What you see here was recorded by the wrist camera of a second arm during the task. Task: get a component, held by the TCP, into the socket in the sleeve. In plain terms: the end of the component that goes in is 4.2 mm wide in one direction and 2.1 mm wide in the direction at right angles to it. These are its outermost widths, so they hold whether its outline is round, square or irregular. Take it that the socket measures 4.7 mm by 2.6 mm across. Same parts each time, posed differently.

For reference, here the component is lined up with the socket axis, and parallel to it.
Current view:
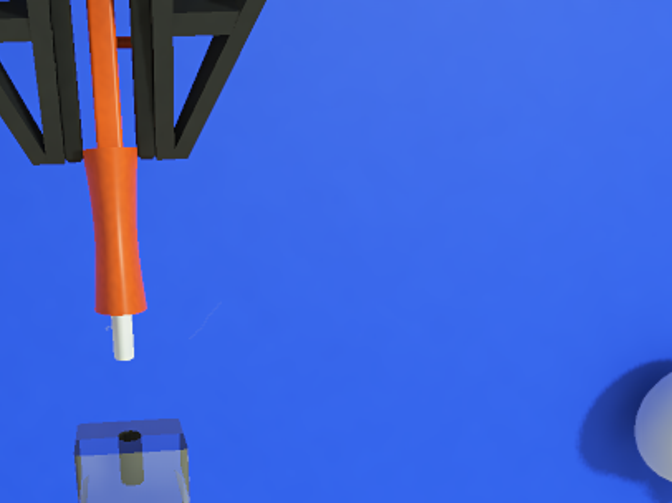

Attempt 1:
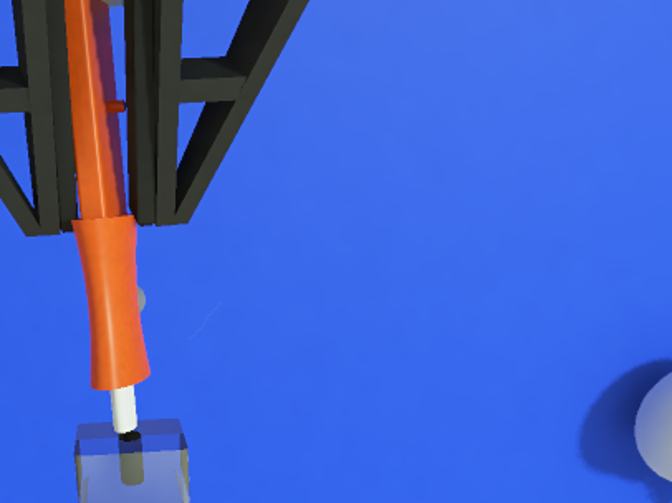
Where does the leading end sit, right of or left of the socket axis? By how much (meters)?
left, 0.0003 m
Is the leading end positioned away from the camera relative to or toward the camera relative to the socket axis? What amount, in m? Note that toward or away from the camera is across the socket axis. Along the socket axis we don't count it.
toward, 0.0071 m
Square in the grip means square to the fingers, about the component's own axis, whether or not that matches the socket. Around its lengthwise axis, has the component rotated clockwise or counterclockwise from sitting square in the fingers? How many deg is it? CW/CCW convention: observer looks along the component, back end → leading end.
clockwise, 25 degrees
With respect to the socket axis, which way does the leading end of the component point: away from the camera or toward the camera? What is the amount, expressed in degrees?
toward, 1 degree
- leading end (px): (125, 427)
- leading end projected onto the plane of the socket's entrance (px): (127, 453)

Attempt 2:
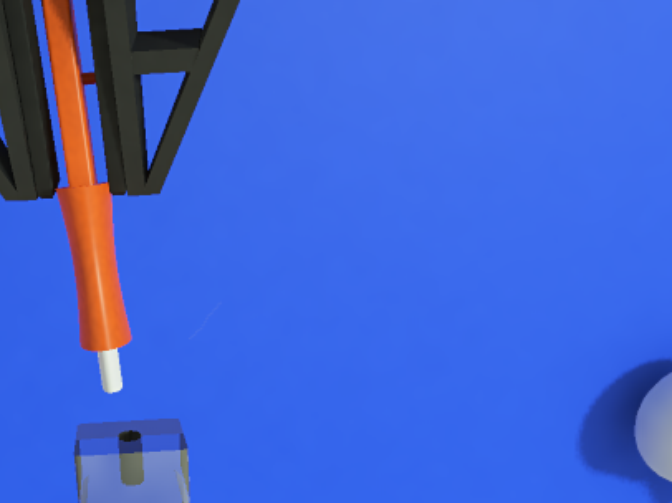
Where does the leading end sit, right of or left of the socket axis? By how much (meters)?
left, 0.0014 m
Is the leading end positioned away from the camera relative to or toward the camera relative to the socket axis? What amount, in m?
toward, 0.0009 m
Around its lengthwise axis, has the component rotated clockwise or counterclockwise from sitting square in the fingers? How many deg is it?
counterclockwise, 7 degrees
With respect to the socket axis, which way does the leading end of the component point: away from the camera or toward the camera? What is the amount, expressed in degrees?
away, 1 degree
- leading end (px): (112, 388)
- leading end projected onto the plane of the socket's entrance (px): (116, 438)

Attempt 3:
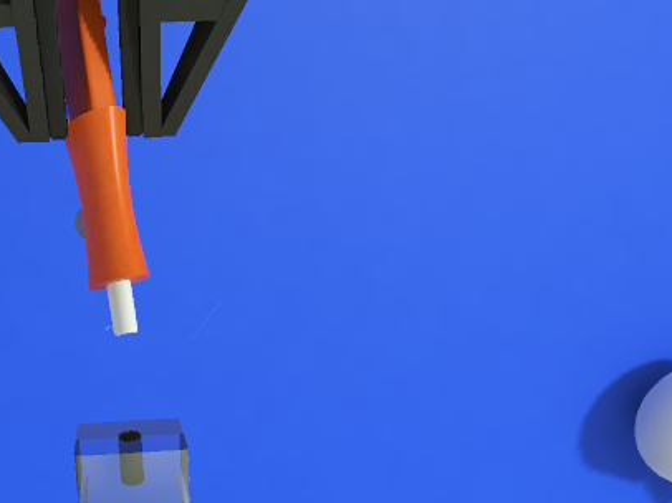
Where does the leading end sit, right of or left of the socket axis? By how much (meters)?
right, 0.0003 m
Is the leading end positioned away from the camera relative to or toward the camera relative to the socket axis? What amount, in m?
toward, 0.0017 m
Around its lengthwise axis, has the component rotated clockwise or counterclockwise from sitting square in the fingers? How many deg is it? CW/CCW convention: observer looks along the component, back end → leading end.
counterclockwise, 19 degrees
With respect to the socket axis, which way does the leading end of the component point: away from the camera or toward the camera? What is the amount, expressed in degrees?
toward, 10 degrees
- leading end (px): (126, 333)
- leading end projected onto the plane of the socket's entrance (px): (133, 439)

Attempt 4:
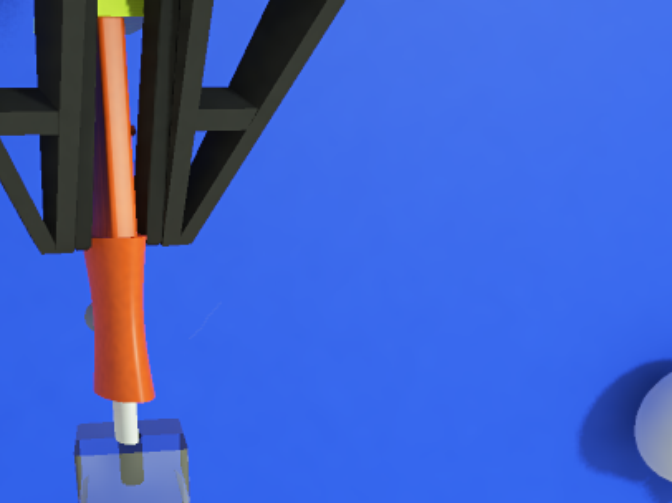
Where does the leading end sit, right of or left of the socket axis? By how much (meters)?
left, 0.0003 m
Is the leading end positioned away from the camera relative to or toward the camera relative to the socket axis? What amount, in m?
toward, 0.0053 m
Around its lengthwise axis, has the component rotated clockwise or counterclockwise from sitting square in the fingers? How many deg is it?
0 degrees
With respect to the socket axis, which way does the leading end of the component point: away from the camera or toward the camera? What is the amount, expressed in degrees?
0 degrees
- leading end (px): (126, 439)
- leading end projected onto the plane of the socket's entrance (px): (127, 449)

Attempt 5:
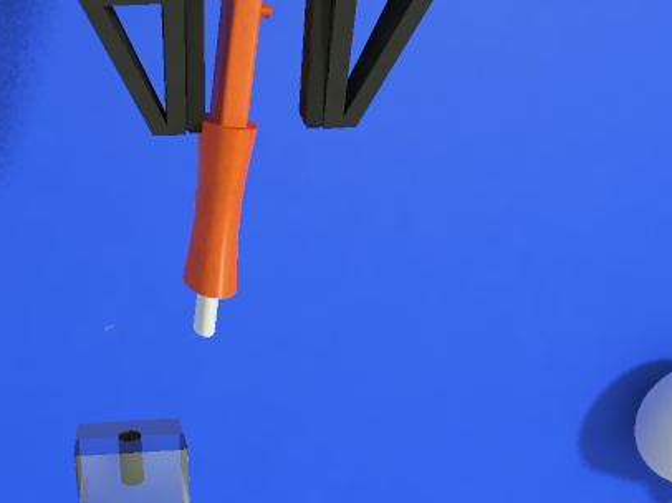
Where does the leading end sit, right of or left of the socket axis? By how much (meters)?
right, 0.0084 m
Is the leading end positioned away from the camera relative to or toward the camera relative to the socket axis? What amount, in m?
away, 0.0004 m
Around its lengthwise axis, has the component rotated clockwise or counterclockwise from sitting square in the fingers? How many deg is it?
counterclockwise, 4 degrees
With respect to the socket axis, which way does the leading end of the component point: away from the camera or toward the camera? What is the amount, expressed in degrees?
away, 10 degrees
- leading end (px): (203, 330)
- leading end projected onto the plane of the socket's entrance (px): (207, 431)

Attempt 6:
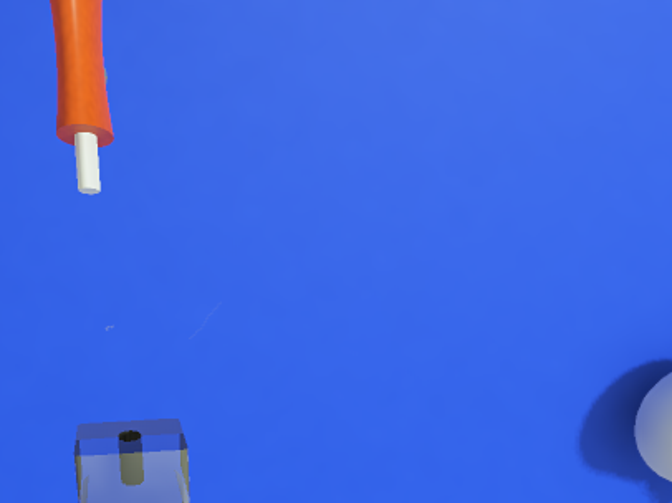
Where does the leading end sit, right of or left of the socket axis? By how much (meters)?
left, 0.0023 m
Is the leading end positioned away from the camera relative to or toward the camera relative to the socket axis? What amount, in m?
away, 0.0026 m
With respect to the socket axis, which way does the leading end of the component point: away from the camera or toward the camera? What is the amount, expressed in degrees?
toward, 8 degrees
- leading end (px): (89, 191)
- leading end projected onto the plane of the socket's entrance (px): (108, 431)

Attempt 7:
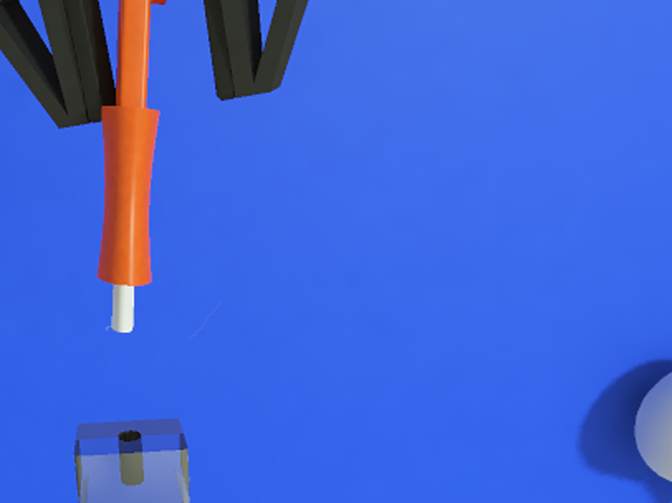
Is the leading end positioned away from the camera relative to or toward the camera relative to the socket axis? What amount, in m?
toward, 0.0023 m
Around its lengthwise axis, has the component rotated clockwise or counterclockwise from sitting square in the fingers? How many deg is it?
counterclockwise, 26 degrees
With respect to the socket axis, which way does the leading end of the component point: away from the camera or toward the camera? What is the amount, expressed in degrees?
away, 2 degrees
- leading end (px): (122, 328)
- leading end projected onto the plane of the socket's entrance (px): (129, 441)
